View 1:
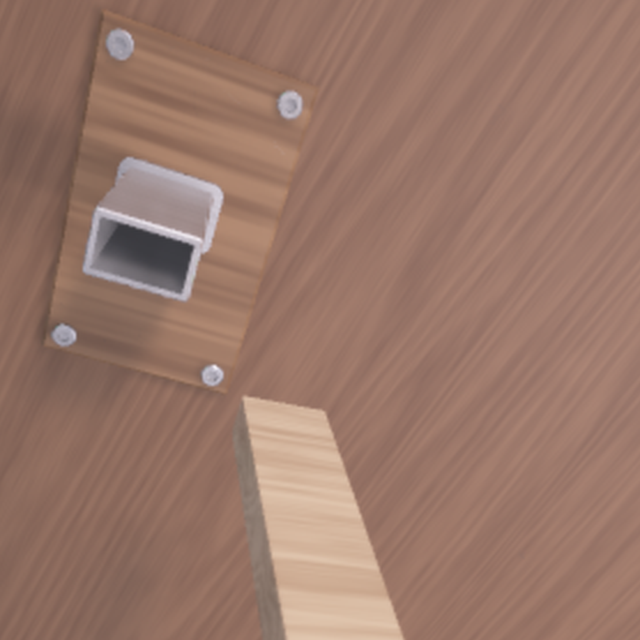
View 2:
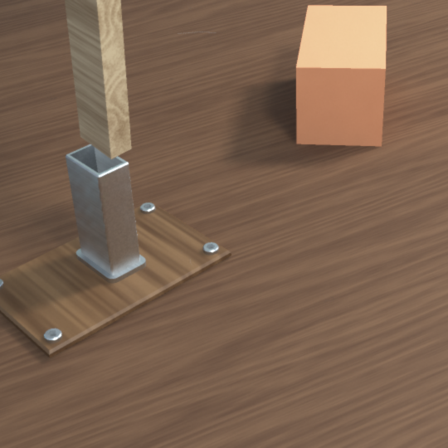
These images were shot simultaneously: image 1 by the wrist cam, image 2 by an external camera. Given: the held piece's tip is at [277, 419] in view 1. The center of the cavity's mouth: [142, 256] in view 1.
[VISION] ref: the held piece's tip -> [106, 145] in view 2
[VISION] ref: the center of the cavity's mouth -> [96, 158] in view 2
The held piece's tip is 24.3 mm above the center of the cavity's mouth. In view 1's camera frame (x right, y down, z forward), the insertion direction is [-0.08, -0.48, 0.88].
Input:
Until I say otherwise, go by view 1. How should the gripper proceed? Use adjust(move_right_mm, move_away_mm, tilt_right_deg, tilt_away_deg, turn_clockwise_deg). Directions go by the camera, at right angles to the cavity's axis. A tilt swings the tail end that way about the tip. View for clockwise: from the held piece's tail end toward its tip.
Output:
adjust(-30.1, -18.0, -7, -3, 1)
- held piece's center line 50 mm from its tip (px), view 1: [325, 613]
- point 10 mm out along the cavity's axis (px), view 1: [135, 271]
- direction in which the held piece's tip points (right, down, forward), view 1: [-0.18, -0.54, 0.82]
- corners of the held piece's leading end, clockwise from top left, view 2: [85, 139], [100, 131], [127, 151], [112, 159]
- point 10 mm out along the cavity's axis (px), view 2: [92, 134]
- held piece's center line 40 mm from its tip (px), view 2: [95, 31]
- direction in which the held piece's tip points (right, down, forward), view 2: [0.01, 0.75, 0.66]
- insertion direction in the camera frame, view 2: [0.06, 0.82, 0.57]
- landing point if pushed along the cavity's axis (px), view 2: [114, 209]
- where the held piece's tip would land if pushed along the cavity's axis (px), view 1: [275, 366]
